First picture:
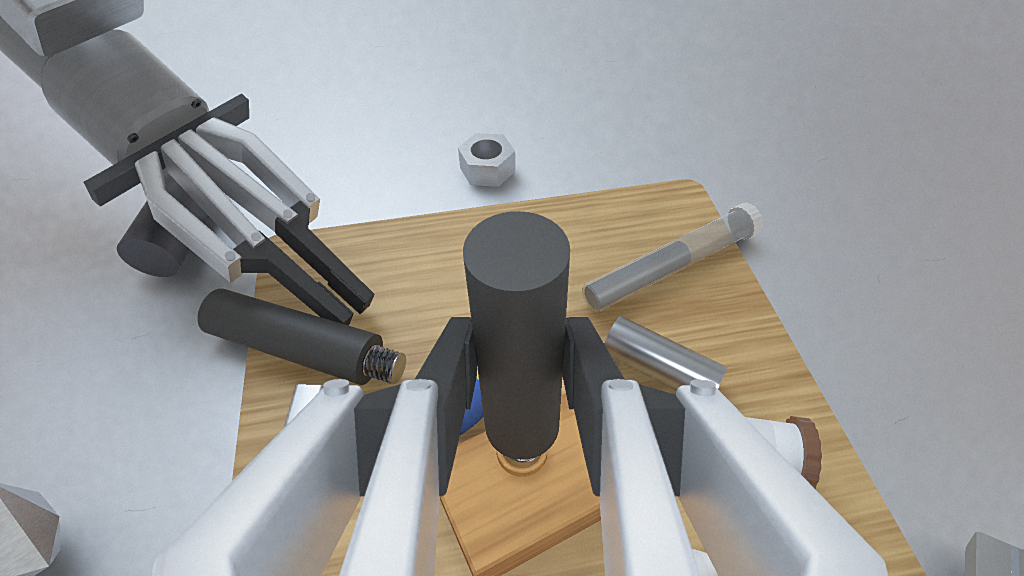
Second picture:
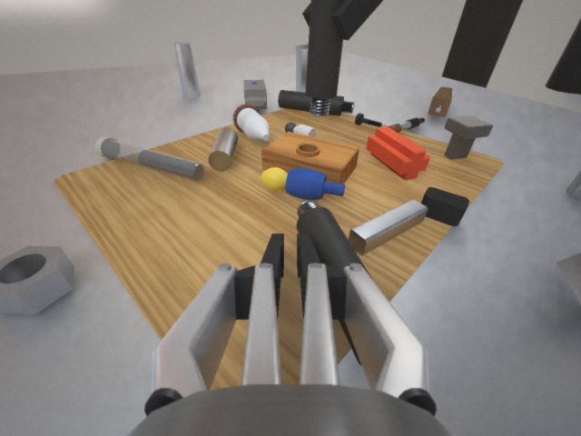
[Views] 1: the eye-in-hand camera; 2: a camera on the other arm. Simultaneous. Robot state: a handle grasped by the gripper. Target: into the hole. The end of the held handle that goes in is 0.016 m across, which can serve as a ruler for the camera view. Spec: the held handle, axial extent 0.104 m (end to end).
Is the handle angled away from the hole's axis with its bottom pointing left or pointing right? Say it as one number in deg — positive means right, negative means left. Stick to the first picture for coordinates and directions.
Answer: 1

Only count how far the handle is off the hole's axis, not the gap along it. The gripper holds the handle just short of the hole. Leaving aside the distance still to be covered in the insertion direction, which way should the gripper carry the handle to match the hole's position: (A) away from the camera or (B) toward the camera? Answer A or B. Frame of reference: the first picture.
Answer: A

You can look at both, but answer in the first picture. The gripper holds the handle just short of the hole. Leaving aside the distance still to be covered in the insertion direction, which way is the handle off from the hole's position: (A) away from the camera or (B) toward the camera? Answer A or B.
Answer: B
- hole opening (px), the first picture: [522, 447]
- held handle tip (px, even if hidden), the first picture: [522, 442]
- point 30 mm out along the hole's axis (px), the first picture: [521, 414]
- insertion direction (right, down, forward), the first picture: [0.01, 0.63, 0.78]
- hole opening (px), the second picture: [308, 147]
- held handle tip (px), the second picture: [319, 113]
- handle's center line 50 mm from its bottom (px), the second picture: [325, 44]
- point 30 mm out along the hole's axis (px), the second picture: [310, 112]
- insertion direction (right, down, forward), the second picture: [-0.02, 0.78, 0.62]
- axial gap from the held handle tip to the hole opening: 27.3 mm
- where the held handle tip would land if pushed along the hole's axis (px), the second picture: [316, 144]
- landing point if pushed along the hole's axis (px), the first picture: [522, 471]

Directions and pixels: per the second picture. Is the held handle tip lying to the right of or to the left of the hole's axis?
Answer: right

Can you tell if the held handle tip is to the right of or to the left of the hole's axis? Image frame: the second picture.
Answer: right

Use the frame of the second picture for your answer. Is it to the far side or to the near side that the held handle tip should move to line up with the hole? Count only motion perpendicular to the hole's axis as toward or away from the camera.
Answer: near side

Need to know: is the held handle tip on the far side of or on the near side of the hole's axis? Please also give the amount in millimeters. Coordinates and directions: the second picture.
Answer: far side, 6.6 mm
